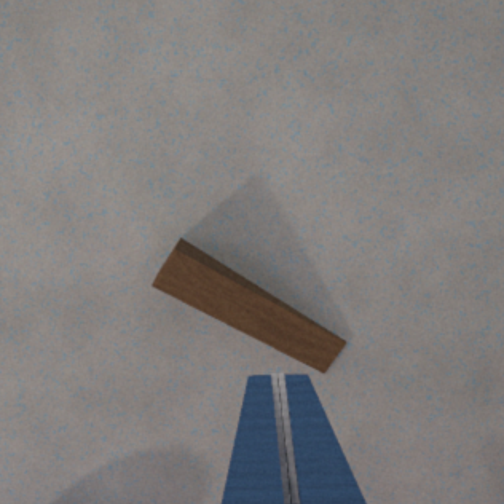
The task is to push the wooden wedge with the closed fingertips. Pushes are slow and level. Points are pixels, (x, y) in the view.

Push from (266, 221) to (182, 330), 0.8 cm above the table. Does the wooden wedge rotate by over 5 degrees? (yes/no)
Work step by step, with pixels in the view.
In the view, it goes mostly down.
The center of mass is at (231, 297).
The push's line passes left of the center of mass.
Pushing down, left of the center of mass, turns it counterclockwise.
Answer: yes
